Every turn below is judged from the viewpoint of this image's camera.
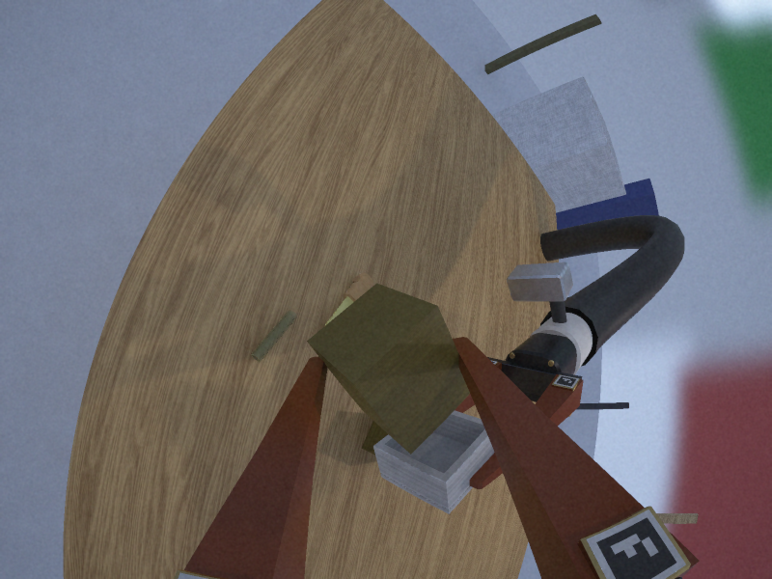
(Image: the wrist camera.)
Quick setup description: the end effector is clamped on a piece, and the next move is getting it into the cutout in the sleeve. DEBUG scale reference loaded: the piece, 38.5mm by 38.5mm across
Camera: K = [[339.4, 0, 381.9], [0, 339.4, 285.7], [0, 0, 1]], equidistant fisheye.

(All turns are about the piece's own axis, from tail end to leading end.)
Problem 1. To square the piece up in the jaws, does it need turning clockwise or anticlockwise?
Clockwise
